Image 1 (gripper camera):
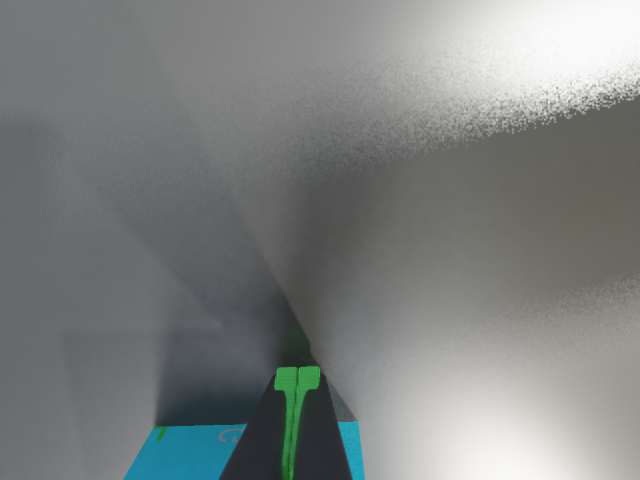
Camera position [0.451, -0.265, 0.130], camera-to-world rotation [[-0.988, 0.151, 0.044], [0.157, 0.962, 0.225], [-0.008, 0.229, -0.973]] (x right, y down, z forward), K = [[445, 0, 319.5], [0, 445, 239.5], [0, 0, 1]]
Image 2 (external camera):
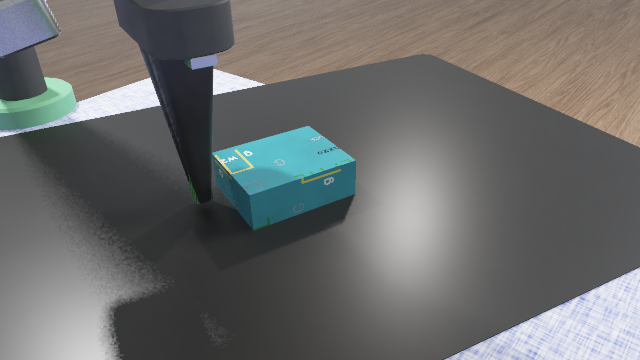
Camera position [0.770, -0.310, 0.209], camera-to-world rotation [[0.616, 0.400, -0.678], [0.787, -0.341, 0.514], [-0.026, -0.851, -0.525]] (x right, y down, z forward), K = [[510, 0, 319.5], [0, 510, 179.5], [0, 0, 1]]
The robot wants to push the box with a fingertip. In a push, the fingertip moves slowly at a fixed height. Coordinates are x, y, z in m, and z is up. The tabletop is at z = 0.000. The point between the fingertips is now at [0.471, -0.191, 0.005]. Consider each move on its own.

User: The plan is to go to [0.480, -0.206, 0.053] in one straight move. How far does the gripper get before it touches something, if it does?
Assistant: All the way

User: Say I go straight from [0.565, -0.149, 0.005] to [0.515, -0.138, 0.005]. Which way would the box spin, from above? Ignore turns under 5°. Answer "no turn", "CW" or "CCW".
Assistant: no turn

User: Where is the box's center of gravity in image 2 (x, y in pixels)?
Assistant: [283, 173]

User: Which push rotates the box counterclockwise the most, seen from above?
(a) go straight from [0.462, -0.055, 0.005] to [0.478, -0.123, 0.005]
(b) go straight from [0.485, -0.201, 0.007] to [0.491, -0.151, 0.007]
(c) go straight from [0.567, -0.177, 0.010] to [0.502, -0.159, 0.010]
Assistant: (a)

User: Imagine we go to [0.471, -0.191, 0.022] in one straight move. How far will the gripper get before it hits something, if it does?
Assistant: All the way

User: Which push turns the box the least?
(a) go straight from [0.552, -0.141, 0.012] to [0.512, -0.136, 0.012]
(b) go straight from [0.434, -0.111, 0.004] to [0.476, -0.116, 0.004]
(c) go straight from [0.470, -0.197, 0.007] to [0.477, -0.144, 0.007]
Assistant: (a)

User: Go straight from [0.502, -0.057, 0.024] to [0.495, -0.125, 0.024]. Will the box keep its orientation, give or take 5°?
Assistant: Yes.

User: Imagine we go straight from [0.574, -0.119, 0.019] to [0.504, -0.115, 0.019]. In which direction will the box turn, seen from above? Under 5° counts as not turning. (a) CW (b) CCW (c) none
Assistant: b

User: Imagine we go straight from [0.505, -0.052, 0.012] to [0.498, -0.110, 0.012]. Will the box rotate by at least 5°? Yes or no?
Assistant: No

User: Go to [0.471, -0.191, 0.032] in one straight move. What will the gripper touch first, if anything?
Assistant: Nothing

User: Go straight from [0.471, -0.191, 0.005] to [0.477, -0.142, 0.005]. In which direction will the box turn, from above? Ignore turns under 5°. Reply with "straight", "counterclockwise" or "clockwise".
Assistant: clockwise

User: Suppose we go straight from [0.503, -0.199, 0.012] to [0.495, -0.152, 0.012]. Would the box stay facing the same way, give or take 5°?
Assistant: Yes

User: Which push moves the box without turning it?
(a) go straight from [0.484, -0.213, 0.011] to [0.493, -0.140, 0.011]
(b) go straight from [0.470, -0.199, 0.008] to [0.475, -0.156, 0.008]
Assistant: (a)
